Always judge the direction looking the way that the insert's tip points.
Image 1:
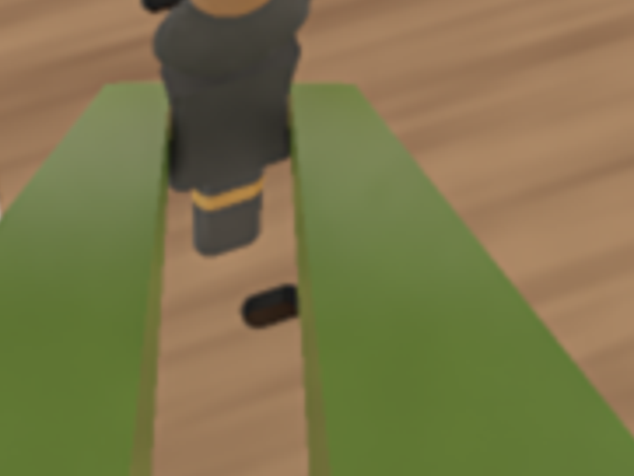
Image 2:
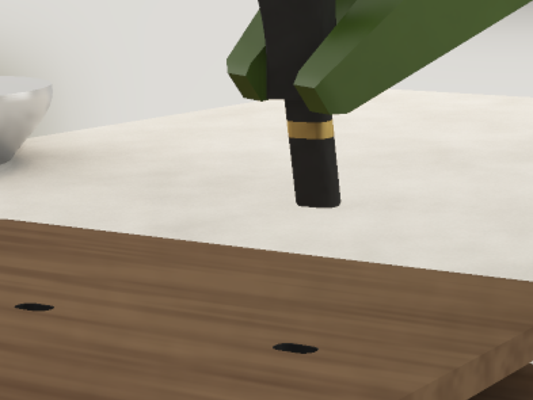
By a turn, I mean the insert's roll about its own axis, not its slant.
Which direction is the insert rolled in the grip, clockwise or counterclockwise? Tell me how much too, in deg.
counterclockwise, 19°
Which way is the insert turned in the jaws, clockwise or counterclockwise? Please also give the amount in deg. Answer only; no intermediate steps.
counterclockwise, 19°
